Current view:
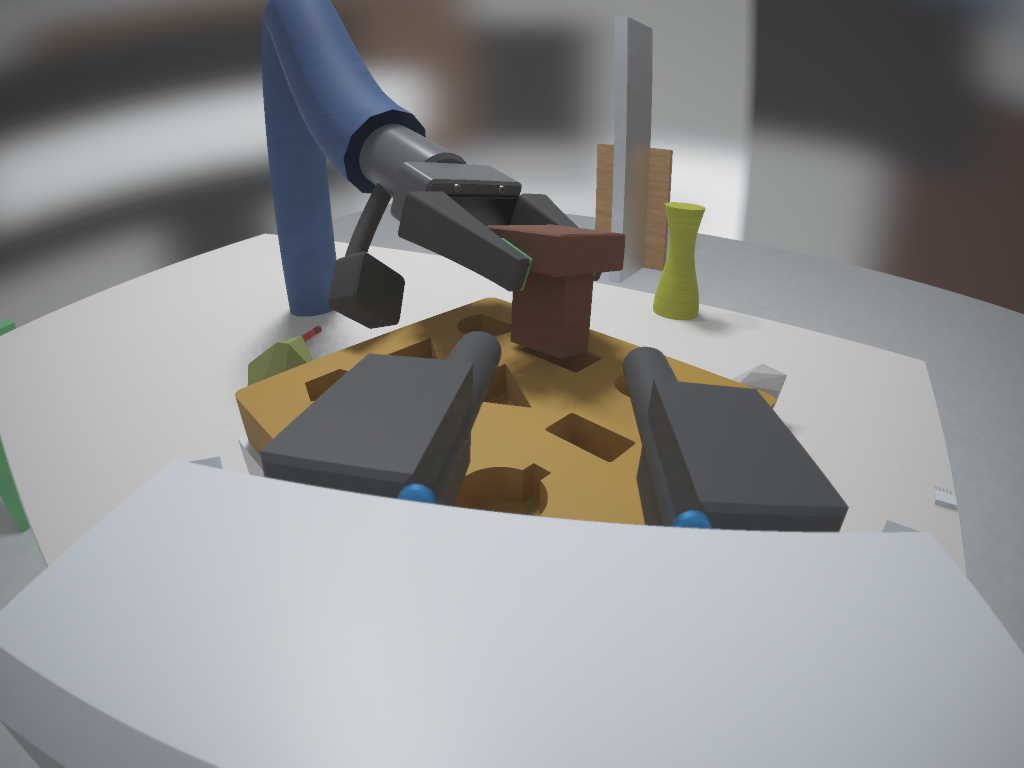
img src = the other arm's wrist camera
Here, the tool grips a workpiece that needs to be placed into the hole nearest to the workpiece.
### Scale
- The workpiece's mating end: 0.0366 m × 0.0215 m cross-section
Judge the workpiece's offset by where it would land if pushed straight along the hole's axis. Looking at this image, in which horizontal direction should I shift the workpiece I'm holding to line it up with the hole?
To the right.
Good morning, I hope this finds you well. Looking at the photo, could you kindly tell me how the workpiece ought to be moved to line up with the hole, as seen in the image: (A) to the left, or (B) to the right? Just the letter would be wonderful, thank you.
B
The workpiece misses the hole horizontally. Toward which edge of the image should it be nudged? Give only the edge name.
right
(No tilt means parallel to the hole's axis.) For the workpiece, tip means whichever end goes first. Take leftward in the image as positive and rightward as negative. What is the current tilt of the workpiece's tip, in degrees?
2.5°
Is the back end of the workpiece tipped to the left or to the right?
right
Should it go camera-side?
Yes.
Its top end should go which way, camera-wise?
Toward the camera.
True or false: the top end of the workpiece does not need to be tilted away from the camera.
True
